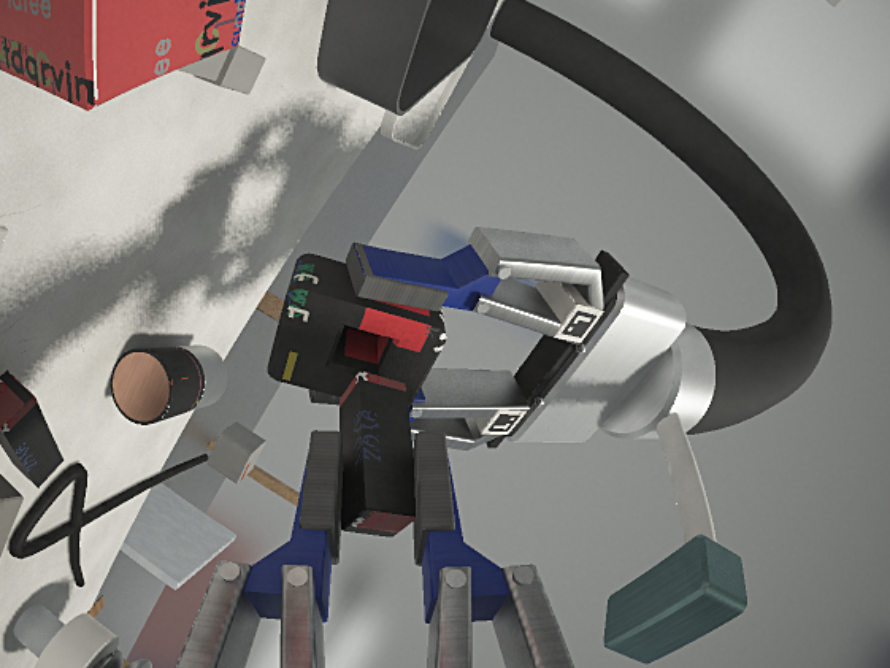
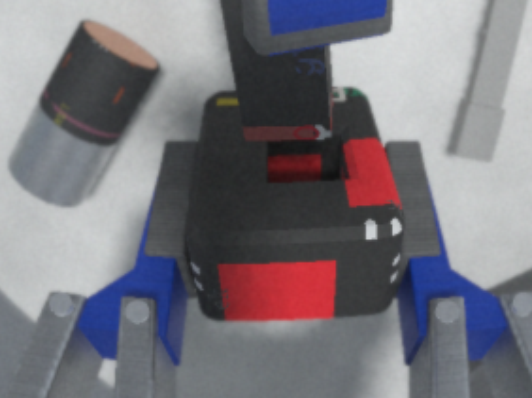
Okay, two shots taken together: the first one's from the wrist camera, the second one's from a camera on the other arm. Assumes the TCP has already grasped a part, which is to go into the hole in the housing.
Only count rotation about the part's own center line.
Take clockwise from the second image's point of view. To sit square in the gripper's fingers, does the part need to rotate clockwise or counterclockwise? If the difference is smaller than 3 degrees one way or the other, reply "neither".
Counterclockwise
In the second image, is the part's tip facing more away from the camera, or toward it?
Away
